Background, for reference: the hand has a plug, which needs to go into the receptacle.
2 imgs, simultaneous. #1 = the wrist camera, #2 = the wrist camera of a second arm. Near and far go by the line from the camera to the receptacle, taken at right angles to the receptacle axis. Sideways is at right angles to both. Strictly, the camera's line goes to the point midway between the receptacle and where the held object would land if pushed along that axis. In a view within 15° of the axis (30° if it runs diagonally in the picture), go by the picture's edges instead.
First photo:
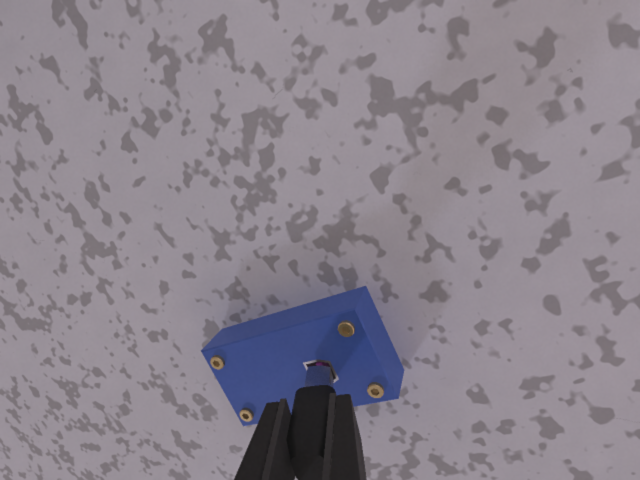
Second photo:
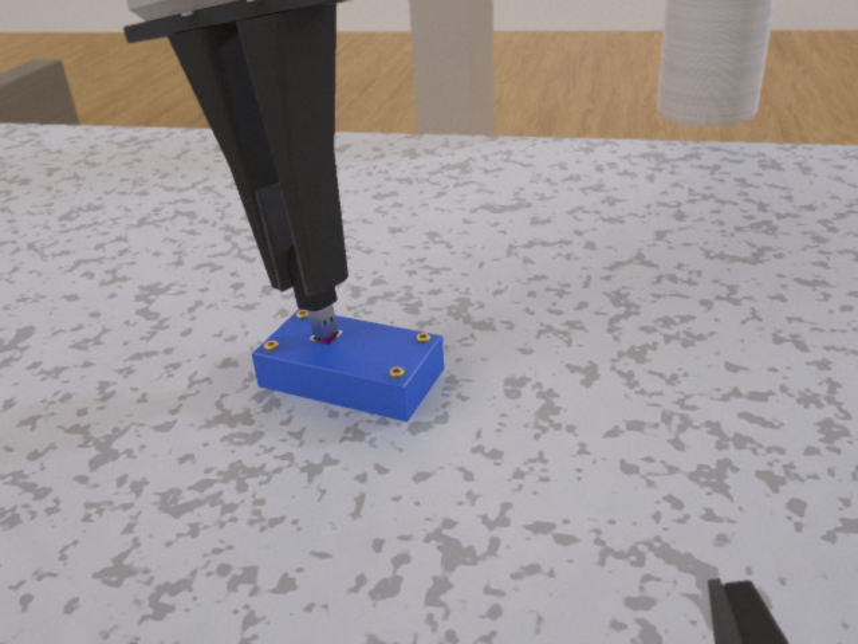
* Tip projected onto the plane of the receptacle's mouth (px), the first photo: (322, 372)
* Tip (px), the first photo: (321, 374)
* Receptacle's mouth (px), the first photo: (321, 372)
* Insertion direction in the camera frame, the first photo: [0.30, -0.34, 0.89]
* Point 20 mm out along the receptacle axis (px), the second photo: (318, 290)
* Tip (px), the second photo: (324, 333)
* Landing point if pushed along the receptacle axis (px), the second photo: (325, 336)
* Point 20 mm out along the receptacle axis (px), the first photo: (301, 415)
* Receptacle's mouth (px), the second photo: (325, 336)
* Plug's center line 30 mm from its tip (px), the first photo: (311, 450)
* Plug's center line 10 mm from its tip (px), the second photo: (319, 309)

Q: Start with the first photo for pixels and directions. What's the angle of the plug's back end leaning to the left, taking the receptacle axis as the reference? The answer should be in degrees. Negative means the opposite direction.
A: -12

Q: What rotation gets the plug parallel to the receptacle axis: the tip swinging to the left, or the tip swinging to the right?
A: Right

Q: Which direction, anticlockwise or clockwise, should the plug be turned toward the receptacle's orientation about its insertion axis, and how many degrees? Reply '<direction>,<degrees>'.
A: anticlockwise,14

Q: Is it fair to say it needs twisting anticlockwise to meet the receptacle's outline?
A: Yes

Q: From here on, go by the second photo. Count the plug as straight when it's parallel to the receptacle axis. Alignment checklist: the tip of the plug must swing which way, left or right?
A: left

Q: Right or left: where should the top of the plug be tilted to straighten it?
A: right
